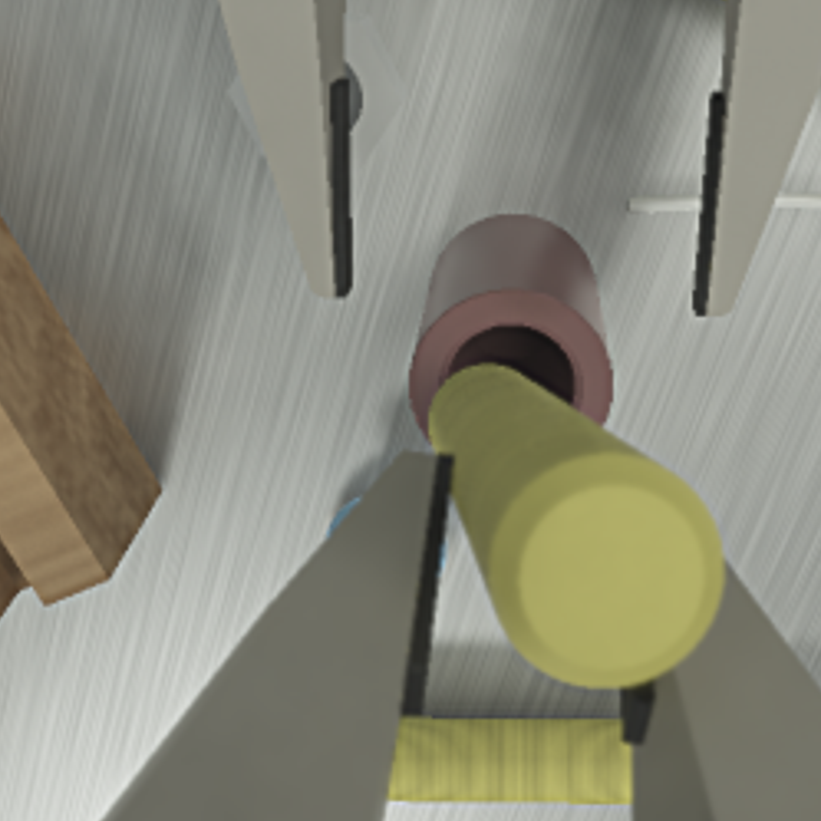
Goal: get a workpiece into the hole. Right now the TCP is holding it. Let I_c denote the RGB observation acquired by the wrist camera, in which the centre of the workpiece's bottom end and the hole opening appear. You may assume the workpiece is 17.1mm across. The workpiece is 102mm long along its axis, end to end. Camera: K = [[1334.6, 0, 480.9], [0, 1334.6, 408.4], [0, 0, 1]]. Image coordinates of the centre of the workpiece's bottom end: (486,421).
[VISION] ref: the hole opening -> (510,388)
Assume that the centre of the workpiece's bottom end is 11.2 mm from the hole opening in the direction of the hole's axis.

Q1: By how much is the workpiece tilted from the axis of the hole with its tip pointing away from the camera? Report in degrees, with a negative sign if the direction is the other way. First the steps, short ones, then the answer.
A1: Tip at (486,421)
50 mm back along its center line: (525,471)
If it were straight, that would be at (474,589)
The difference has a component of 112.1 px nearer to the camera
At about 8.16 px/mm, that's 112.1 / 8.16 = 13.7 mm
Its back end leans asin(13.7 / 50) = 16° that way, so its tip points further from the camera
Answer: 16
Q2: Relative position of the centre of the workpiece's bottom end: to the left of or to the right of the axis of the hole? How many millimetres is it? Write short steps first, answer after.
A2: Tip at (486,421), hole at (510,388)
Gap along the axis ≈ 11.2 mm
Pushed straight in, it lands at (487,394)
Its miss has a component of 22.6 px to the left
Scale that way ≈ 6.51 px/mm
Offset = 22.6 / 6.51 = 3.5 mm
Answer: Left, 3.5 mm
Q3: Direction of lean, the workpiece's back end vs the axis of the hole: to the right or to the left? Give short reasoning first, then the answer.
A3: Tip at (486,421)
50 mm back along its center line: (525,471)
If it were straight, that would be at (474,589)
The difference has a component of 45.7 px to the right
At about 9.09 px/mm, that's 45.7 / 9.09 = 5.0 mm
Its back end leans asin(5.0 / 50) = 6° that way, so its tip points to the left
Answer: Right
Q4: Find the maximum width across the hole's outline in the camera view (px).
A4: 130 px
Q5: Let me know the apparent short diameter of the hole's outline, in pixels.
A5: 121 px
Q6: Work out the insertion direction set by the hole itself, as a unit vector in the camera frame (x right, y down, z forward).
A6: [0.03, -0.36, 0.93]
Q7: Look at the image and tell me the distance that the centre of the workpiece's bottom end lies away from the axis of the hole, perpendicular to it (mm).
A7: 3.7 mm
